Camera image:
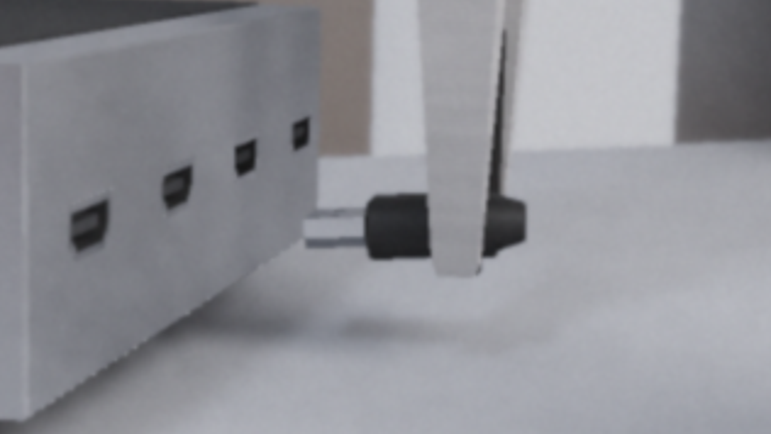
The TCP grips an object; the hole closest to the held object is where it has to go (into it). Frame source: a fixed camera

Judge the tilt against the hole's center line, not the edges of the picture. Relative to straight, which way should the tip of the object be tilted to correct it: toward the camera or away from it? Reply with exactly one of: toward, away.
away
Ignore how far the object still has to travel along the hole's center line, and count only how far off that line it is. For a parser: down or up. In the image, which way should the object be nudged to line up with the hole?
up
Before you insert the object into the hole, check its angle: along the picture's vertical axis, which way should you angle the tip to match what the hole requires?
Up
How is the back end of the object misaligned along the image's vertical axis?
Tilted up
